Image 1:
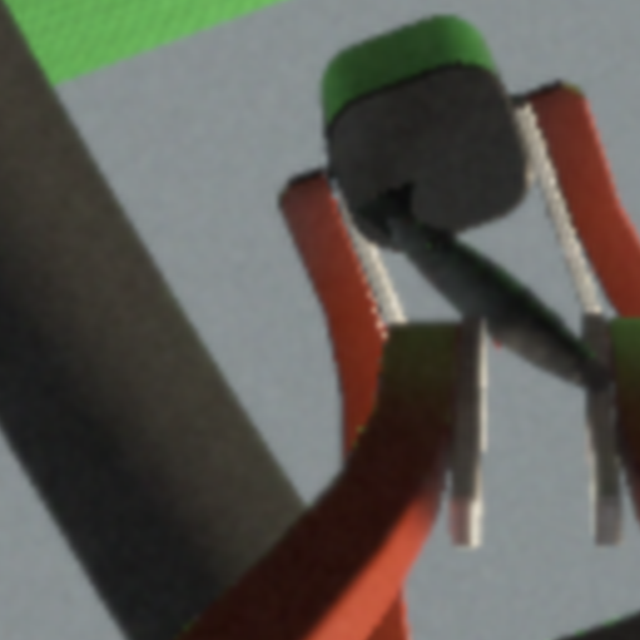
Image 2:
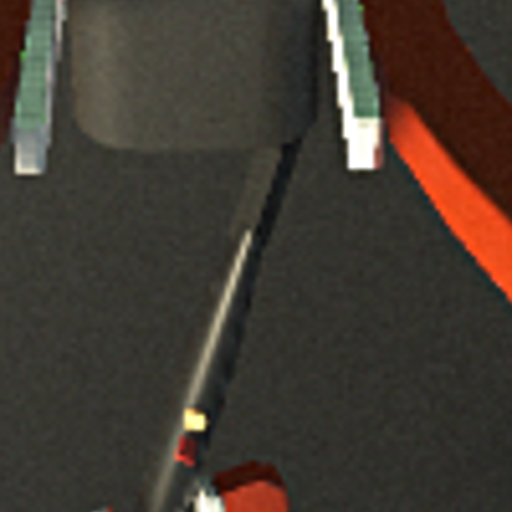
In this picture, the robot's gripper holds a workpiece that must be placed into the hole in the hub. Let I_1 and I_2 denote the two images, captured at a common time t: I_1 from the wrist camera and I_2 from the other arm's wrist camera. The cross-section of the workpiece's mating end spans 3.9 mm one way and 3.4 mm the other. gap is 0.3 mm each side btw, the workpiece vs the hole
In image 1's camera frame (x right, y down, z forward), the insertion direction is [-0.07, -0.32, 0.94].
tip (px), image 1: (372, 209)
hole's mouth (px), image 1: (399, 198)
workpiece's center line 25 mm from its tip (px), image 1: (442, 261)
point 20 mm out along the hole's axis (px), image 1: (411, 256)
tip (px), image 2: (283, 138)
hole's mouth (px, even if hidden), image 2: (250, 108)
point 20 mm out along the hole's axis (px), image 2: (250, 280)
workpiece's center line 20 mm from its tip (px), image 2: (229, 300)
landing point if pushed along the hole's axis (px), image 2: (283, 100)
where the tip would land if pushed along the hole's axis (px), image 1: (371, 198)
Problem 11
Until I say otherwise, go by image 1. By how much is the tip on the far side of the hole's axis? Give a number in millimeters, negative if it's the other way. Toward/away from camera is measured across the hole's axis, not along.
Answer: -0.6
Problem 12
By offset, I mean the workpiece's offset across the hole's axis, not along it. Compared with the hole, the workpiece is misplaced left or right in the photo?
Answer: Left
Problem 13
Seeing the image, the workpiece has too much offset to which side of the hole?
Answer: The left
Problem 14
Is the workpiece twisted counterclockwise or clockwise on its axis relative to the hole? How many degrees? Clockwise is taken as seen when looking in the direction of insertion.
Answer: Can't tell exactly from this view: somewhere between 2 degrees counterclockwise and 38 degrees counterclockwise. A closer look or another angle would help.
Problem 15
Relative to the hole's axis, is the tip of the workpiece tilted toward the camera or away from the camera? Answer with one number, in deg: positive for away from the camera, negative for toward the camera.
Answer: 3
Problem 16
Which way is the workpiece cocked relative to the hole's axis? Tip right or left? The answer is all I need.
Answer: left
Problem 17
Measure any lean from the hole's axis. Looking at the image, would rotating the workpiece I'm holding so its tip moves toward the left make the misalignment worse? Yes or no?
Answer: Yes
